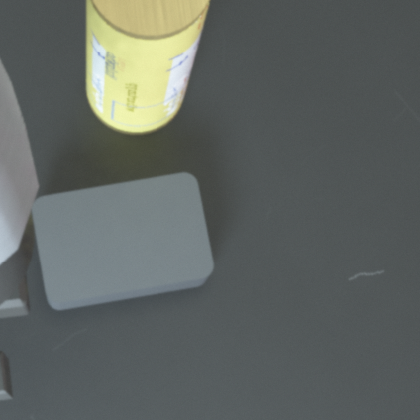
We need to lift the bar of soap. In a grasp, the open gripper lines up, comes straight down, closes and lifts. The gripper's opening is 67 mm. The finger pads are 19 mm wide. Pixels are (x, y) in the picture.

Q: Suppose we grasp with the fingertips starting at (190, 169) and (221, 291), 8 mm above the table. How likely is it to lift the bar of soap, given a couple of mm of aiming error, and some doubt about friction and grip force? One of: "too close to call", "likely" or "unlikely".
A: too close to call
